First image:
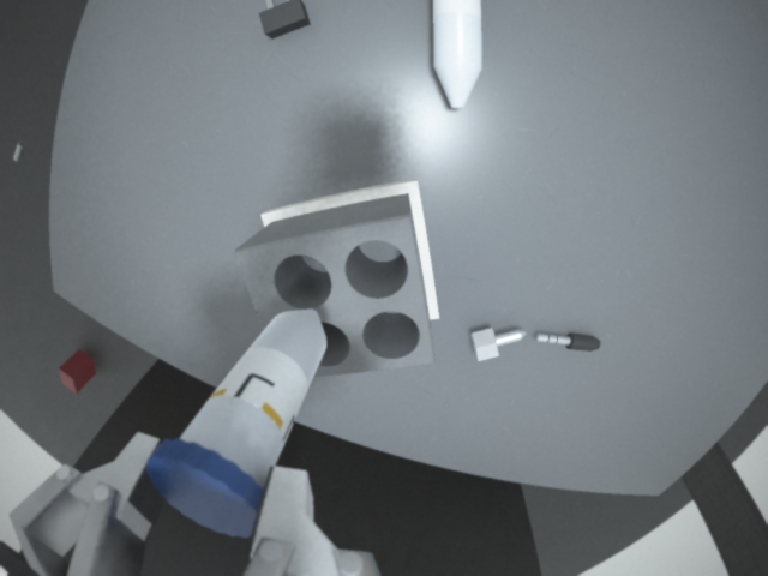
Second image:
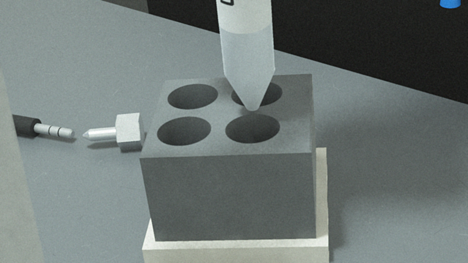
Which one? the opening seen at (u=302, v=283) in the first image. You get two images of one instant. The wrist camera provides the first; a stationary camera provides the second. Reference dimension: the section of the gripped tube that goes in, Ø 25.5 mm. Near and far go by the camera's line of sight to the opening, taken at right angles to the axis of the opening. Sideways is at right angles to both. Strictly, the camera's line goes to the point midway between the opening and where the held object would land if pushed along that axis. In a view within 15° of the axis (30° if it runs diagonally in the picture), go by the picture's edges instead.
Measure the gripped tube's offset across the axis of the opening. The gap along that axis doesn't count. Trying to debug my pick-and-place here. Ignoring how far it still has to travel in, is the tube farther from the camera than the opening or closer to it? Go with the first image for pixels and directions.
Farther
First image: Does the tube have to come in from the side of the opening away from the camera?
Yes
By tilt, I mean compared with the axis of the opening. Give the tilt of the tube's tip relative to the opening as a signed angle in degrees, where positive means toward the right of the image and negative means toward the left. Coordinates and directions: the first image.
+4°
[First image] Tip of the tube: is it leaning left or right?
Right.
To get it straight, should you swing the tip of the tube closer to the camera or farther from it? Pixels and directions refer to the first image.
closer
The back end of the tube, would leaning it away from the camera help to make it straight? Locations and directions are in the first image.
Yes
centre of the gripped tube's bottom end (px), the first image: (311, 315)
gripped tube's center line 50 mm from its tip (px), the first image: (273, 376)
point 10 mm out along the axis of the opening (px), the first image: (296, 292)
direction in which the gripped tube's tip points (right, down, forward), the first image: [0.08, -0.36, 0.93]
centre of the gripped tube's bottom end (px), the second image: (252, 107)
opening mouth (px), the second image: (252, 128)
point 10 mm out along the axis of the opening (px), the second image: (250, 111)
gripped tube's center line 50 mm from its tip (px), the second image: (245, 23)
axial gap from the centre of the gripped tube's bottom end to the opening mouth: 0.30 cm
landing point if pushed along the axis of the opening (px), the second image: (253, 112)
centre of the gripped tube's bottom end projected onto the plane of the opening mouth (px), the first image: (313, 311)
